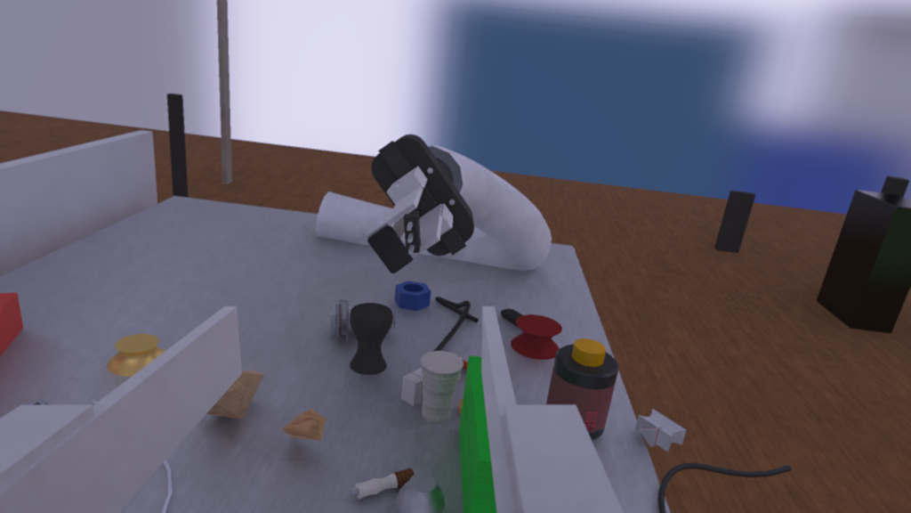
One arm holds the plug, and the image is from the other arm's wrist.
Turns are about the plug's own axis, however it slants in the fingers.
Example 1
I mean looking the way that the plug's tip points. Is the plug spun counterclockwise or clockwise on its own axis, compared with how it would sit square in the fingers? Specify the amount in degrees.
32° counterclockwise
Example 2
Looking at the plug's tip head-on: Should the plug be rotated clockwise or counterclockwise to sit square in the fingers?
counterclockwise
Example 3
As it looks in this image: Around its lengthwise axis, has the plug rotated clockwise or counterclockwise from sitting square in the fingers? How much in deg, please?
32° clockwise
